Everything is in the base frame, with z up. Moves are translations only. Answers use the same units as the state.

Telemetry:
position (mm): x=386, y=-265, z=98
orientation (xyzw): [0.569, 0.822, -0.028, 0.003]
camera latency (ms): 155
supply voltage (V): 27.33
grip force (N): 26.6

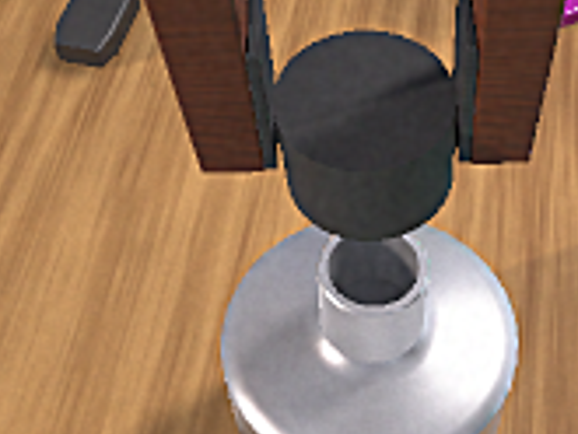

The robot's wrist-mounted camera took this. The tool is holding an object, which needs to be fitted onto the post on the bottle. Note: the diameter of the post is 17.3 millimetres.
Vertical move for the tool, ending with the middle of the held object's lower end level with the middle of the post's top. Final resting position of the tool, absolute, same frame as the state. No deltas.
x=386, y=-265, z=73
